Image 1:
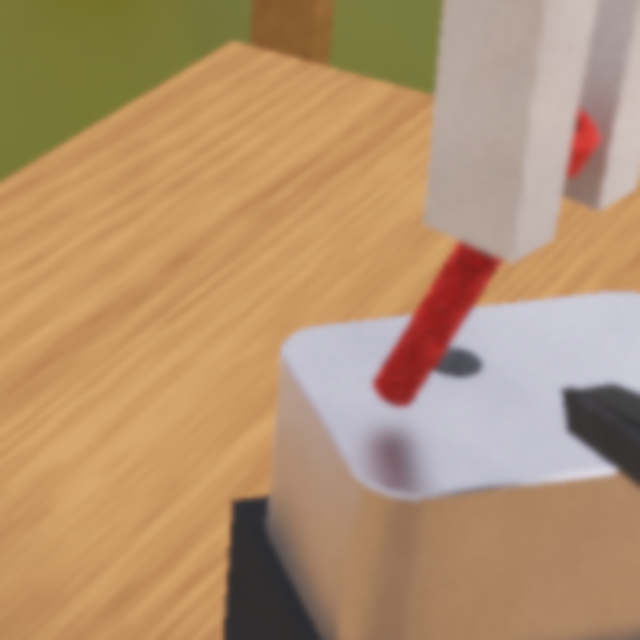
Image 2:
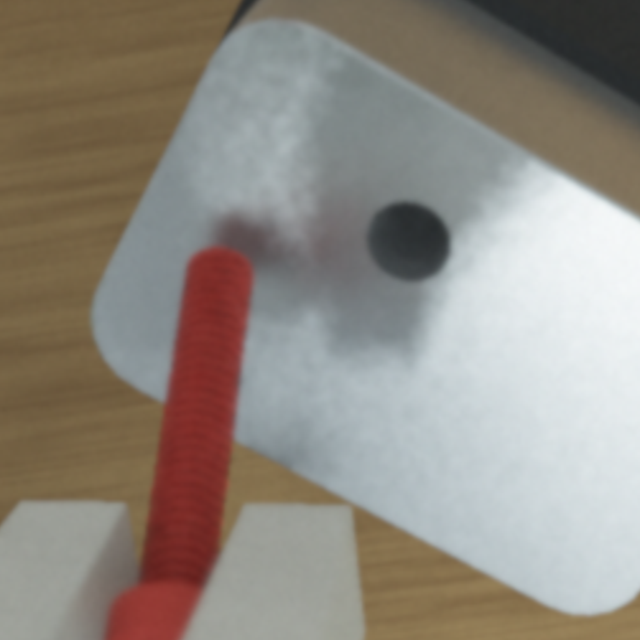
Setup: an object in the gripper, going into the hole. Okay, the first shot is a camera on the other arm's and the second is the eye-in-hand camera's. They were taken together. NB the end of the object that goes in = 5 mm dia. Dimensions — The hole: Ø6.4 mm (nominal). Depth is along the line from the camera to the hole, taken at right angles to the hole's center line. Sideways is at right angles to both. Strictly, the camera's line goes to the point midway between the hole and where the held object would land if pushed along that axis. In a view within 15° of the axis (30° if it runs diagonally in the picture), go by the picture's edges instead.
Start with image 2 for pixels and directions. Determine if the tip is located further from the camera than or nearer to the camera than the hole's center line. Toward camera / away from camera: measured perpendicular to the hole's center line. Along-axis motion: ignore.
further

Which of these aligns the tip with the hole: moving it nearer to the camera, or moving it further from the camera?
nearer

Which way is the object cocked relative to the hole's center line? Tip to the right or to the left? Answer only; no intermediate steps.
left

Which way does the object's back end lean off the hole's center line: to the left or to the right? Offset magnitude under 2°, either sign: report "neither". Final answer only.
right

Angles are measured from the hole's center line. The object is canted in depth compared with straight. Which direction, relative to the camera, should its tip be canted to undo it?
Away from the camera

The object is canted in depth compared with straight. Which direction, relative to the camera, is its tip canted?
Toward the camera

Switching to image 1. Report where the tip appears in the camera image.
(392, 391)

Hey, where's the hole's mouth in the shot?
(454, 362)

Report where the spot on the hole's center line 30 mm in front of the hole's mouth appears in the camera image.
(488, 116)

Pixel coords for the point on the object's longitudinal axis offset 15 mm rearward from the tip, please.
(455, 291)

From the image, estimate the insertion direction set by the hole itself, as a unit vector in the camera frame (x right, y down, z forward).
[-0.01, 0.86, 0.50]

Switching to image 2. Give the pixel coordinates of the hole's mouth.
(409, 241)

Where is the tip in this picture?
(220, 269)

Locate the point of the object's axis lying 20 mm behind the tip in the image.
(192, 466)

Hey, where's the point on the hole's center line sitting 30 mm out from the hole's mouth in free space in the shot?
(333, 412)

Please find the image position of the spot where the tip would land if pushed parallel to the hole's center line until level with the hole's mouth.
(229, 255)

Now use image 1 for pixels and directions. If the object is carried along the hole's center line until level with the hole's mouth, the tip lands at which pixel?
(389, 414)

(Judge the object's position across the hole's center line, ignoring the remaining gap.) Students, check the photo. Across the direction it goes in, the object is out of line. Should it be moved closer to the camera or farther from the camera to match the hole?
Farther

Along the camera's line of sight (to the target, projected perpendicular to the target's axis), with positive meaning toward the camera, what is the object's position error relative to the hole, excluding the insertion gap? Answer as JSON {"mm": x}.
{"mm": 12.2}

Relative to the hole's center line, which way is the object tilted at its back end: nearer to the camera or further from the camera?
nearer

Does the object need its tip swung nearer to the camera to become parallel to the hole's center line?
yes
